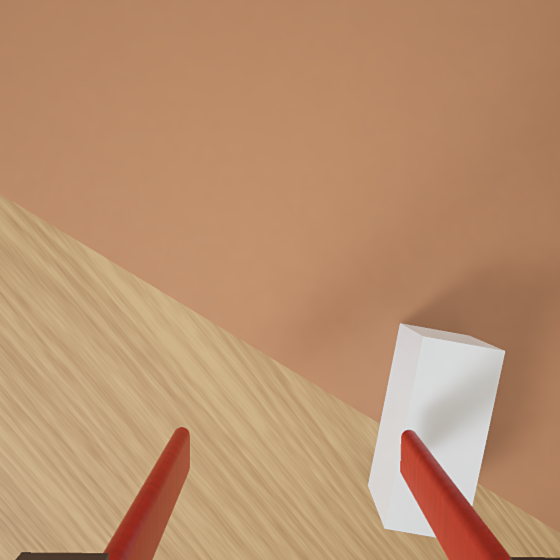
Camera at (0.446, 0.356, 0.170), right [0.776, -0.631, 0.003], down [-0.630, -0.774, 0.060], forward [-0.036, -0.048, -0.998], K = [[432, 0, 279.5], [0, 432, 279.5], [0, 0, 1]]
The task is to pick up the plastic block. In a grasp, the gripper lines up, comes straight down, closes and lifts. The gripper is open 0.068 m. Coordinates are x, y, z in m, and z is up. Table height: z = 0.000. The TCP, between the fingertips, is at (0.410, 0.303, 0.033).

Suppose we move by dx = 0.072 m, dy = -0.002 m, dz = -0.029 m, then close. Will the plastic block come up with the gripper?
No.

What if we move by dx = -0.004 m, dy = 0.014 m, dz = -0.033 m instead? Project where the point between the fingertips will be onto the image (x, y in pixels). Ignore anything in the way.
(262, 394)
